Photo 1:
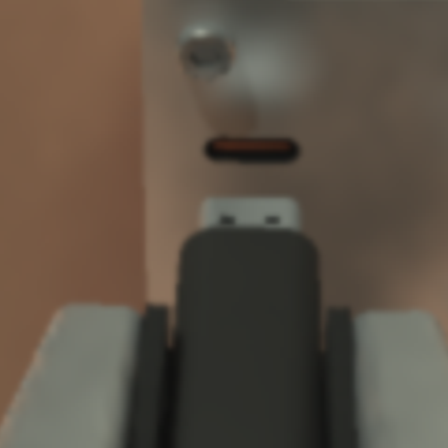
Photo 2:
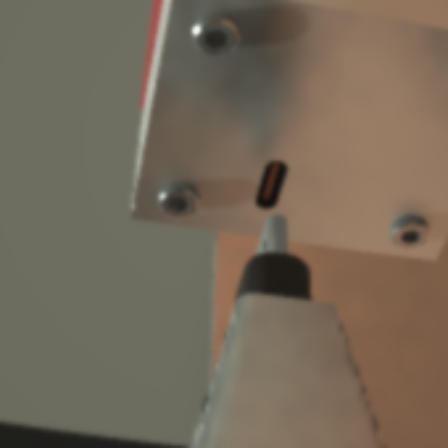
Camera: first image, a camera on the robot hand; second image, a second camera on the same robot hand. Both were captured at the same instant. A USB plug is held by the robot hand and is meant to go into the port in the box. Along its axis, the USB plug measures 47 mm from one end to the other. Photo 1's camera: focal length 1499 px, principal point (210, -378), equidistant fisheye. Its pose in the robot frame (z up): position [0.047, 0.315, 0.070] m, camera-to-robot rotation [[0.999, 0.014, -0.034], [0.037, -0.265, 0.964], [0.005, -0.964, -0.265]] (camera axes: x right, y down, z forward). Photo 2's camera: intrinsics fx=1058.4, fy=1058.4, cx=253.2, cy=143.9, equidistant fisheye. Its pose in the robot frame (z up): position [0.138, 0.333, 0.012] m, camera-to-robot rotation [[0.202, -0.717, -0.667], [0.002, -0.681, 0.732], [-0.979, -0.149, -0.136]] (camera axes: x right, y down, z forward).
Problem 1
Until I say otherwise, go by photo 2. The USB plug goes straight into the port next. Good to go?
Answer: Yes. It's lined up and straight, so slide it straight in.
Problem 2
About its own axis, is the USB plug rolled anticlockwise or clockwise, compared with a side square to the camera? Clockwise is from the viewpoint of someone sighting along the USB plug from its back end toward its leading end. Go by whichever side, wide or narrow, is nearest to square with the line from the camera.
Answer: Clockwise
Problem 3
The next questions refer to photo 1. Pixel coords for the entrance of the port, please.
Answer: (252, 150)
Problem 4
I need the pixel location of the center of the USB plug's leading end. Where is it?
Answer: (250, 207)
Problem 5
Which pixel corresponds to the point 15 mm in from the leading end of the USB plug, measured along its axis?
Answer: (247, 325)
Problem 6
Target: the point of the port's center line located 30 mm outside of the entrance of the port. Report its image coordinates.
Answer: (246, 384)
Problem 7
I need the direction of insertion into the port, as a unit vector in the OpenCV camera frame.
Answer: [0.04, -0.27, 0.96]
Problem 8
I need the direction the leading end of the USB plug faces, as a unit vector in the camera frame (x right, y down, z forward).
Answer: [0.04, -0.27, 0.96]
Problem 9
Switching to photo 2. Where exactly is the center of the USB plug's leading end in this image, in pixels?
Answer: (271, 236)
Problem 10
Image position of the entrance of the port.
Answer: (271, 185)
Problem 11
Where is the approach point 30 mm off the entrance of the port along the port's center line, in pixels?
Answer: (273, 387)
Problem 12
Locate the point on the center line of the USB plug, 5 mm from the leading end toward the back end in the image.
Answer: (271, 268)
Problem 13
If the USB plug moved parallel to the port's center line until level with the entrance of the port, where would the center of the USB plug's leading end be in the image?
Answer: (270, 185)
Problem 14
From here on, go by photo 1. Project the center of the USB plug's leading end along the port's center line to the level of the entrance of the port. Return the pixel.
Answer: (251, 150)
